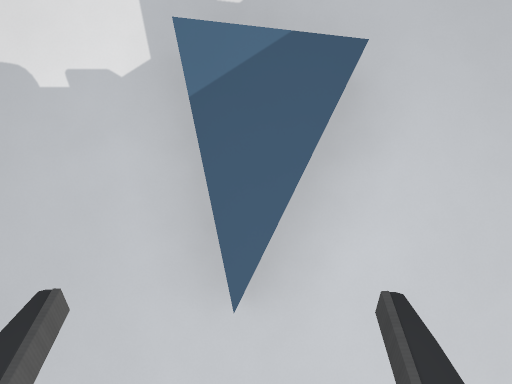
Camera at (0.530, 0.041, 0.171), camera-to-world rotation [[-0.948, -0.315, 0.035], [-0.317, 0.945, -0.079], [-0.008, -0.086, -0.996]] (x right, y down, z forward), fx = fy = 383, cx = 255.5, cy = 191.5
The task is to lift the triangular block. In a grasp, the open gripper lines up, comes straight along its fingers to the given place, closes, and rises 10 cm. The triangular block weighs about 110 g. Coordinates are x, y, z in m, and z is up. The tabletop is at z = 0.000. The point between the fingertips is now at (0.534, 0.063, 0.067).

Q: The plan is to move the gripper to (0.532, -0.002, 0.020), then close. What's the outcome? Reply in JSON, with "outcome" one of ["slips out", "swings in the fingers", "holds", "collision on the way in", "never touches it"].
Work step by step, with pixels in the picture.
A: Open fingertips: (186, 120) and (392, 121)
Their height above the table: 0.020 m
Way in: clear.
The fingers overlap it by 0.016 m from their tips.
Width at the pads: 0.055 m
Once gripped, the pads press on it about 20° from head-on.
Weight: about 110 g
Center of mass: (258, 128)
The pads can hold that.
Answer: {"outcome": "holds"}

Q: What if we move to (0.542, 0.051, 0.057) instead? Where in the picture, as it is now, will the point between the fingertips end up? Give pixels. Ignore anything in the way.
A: (211, 242)
